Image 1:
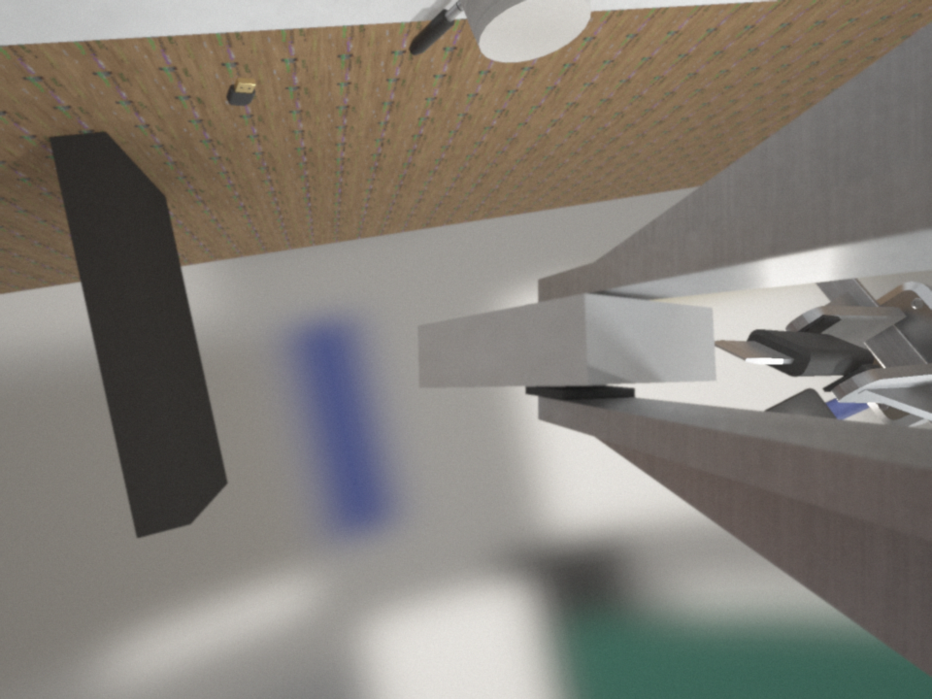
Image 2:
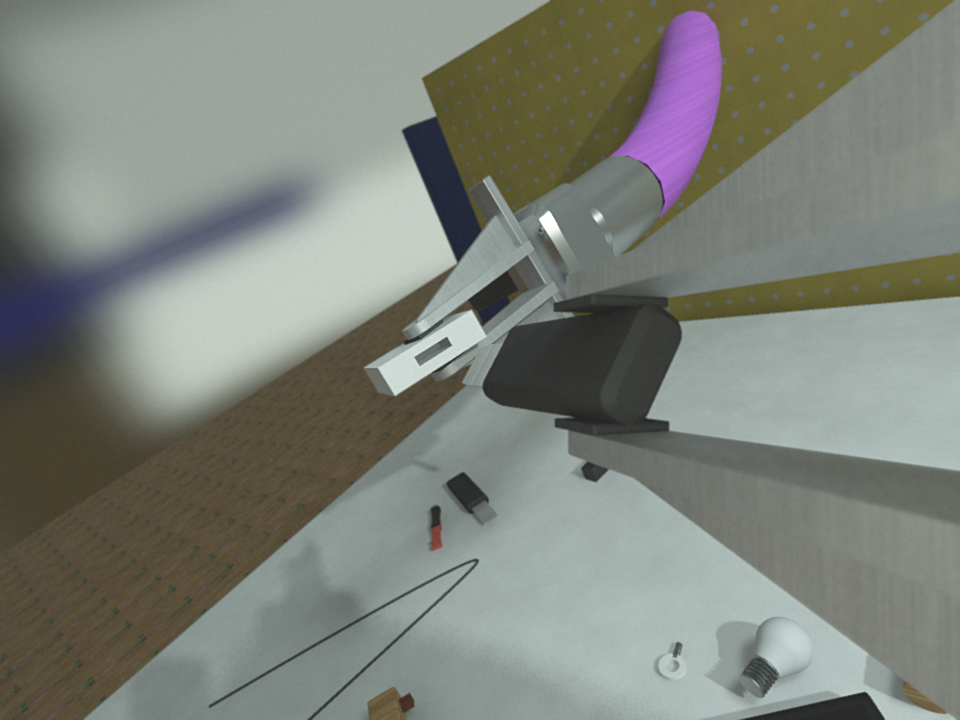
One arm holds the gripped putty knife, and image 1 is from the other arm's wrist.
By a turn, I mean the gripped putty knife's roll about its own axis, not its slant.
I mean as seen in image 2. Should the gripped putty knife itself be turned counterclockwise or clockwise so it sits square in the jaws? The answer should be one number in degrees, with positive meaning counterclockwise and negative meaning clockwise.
30

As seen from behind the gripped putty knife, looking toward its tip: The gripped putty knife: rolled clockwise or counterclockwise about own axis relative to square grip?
clockwise

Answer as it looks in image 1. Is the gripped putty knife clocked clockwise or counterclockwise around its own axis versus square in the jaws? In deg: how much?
counterclockwise, 30°

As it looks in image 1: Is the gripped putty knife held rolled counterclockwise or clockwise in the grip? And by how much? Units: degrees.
counterclockwise, 30°
